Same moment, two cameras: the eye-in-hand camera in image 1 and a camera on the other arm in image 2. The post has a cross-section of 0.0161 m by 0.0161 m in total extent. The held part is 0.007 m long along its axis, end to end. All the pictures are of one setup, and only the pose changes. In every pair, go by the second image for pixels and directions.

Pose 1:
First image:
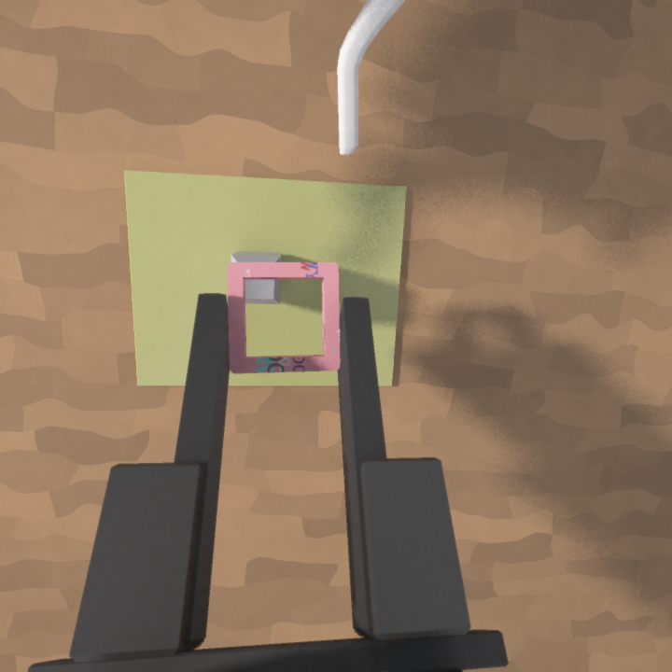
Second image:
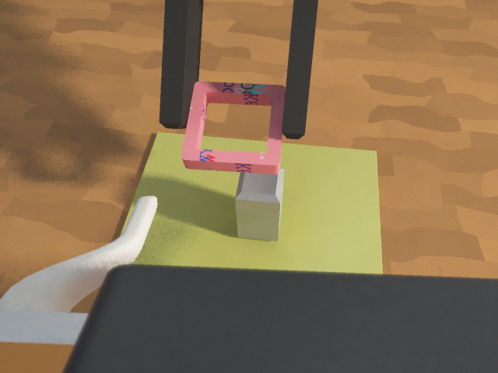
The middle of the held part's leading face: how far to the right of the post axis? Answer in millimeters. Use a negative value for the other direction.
-8.0
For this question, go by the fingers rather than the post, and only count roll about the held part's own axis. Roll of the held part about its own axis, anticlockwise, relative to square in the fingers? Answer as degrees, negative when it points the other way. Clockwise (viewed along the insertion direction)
2
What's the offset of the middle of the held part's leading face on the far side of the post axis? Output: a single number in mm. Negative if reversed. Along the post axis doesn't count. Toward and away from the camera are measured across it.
10.9
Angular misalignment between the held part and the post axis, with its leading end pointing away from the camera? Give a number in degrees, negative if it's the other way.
11
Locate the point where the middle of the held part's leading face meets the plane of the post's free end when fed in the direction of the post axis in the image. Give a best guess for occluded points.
[237, 157]
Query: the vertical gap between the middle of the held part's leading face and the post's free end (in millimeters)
13.9 mm

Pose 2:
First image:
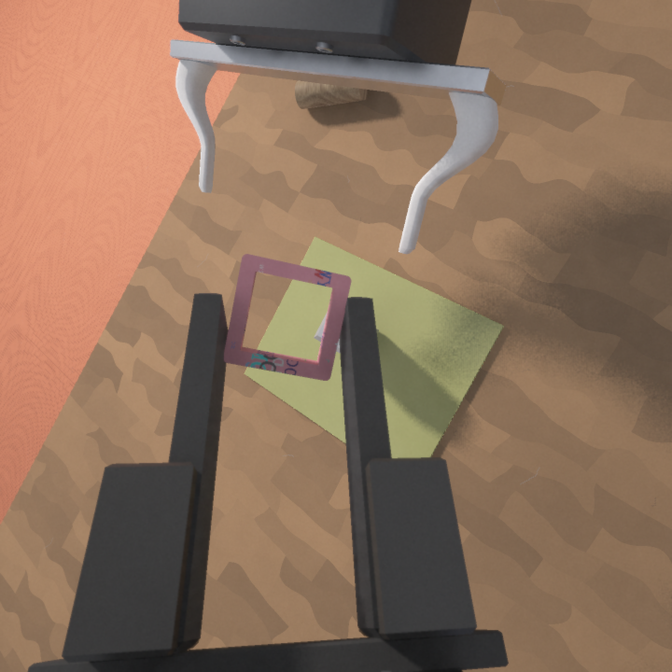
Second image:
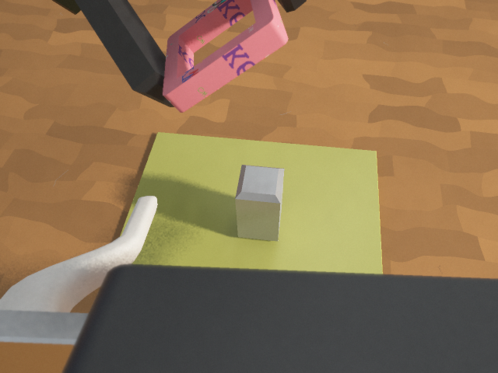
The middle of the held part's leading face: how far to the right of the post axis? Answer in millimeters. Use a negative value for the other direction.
-8.5
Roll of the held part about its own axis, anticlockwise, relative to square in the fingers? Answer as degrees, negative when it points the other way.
-10
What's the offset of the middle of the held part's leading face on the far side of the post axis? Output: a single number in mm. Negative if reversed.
1.4
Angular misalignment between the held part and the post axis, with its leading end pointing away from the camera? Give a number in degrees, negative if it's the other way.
-6
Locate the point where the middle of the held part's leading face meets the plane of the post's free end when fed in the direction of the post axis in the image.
[236, 177]
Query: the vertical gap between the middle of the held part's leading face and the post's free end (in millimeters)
54.5 mm

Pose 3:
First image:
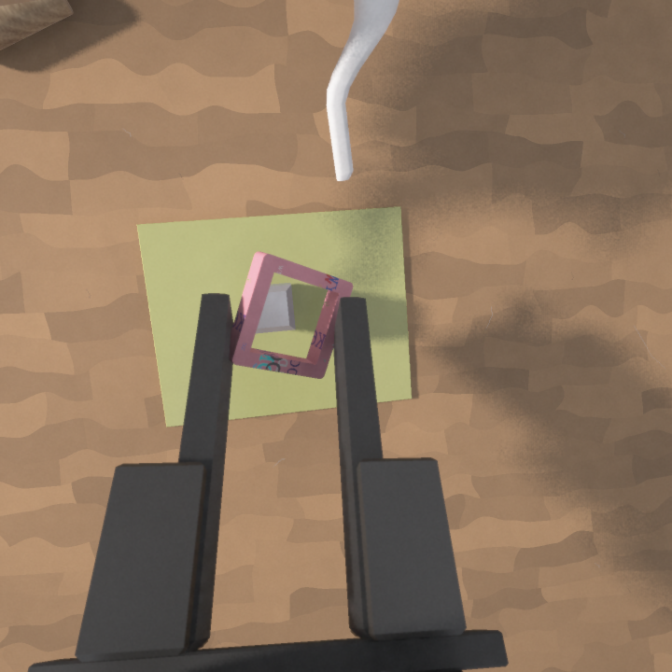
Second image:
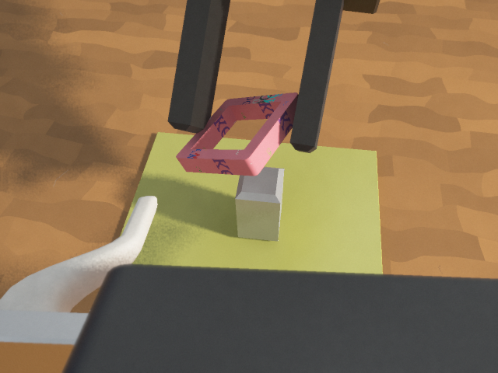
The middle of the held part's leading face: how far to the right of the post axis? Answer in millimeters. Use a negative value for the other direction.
-5.2
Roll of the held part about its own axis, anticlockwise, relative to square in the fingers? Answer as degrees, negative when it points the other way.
-18
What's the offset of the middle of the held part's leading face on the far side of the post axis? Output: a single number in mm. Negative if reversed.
1.7
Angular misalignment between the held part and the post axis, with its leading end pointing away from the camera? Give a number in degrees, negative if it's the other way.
-15
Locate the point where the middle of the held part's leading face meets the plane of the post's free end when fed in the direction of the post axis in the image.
[245, 176]
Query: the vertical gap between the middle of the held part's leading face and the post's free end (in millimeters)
18.7 mm

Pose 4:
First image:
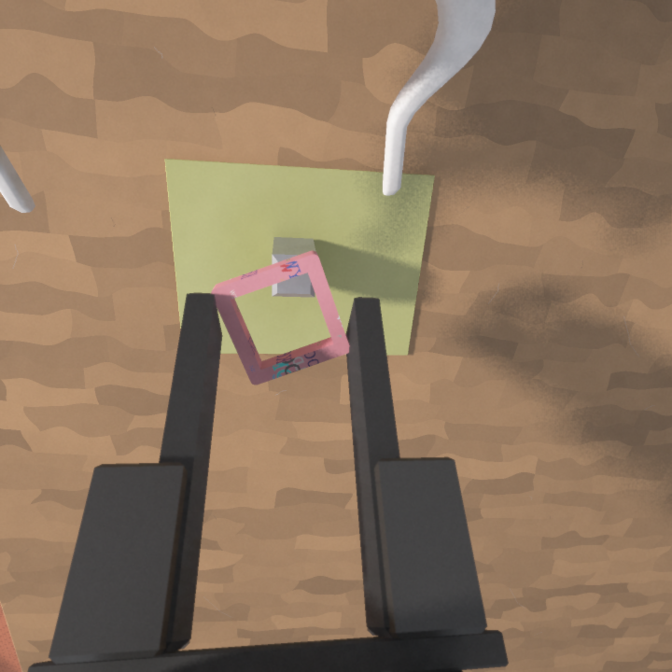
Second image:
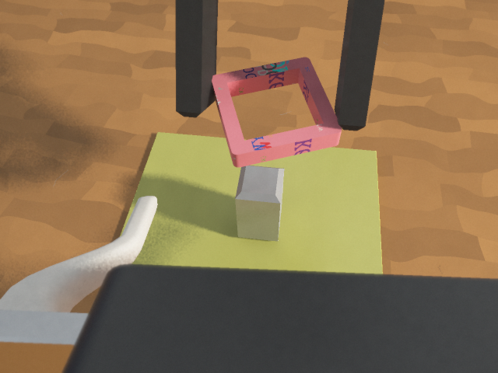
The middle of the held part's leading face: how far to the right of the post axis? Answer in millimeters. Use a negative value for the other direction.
3.9
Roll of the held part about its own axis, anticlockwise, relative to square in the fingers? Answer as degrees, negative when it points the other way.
21
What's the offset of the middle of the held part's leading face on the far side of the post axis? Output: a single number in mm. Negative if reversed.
2.4
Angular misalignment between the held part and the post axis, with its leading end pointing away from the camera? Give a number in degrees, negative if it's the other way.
5
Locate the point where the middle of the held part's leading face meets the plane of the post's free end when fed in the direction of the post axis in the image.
[271, 174]
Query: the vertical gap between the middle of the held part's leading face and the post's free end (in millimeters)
28.9 mm
